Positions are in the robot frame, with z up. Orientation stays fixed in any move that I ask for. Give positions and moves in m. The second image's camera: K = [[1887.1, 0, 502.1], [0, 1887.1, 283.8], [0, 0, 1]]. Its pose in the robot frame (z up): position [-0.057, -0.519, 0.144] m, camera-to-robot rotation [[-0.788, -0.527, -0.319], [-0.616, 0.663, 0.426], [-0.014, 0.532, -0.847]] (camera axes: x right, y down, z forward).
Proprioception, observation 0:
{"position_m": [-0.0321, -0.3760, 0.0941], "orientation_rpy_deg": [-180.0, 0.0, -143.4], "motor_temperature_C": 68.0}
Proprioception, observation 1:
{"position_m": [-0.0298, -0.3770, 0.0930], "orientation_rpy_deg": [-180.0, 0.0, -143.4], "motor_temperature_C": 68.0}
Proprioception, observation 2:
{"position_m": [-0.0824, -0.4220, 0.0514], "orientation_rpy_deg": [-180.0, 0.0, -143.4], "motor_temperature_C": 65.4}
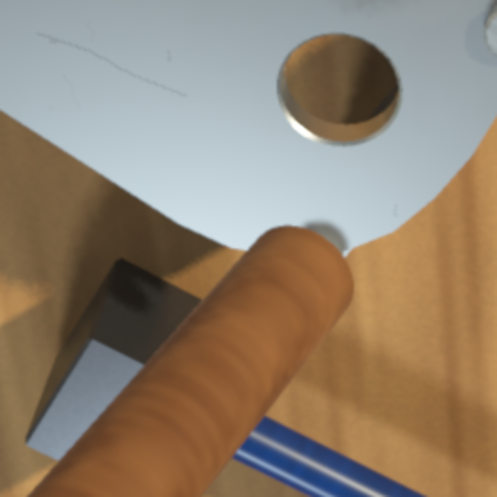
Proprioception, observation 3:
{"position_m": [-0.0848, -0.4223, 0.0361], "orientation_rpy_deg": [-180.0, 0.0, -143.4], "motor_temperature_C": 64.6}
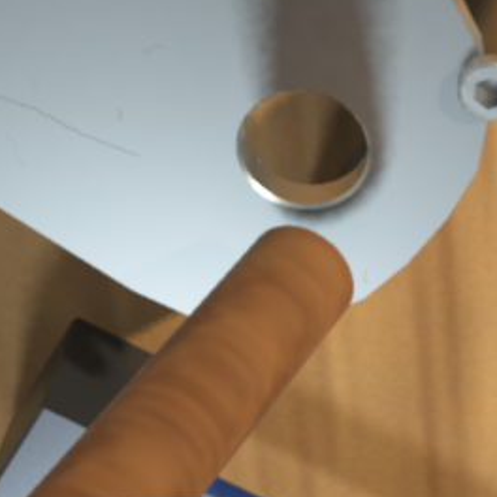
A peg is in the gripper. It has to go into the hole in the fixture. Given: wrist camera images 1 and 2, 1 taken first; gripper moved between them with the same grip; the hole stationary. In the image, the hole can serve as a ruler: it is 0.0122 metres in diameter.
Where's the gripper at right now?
[-0.0848, -0.4223, 0.0361]
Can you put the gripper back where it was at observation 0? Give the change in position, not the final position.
[0.0527, 0.0463, 0.0580]
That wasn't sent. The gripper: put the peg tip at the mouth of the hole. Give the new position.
[-0.0788, -0.4299, 0.0293]
